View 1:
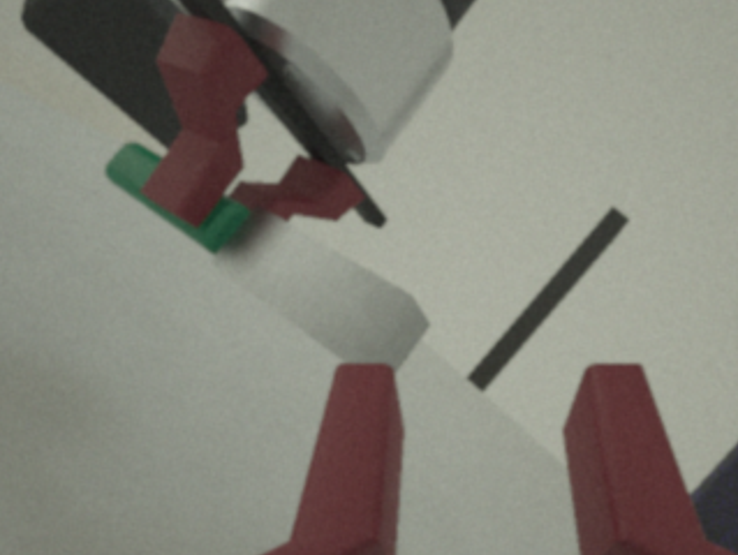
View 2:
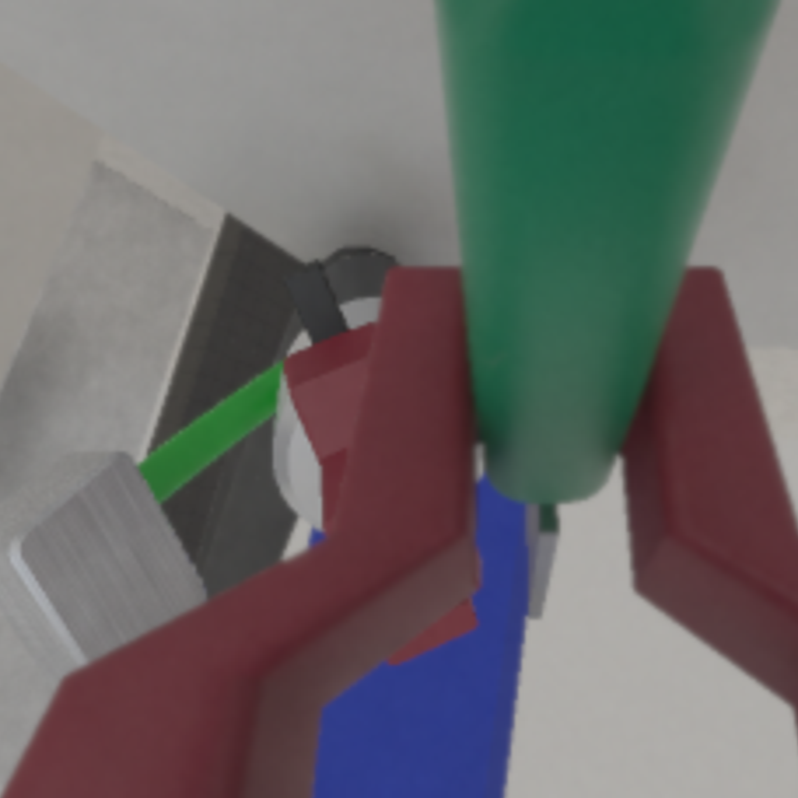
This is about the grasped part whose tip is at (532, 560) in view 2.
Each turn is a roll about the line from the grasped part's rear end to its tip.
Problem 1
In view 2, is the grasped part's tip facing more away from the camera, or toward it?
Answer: Away
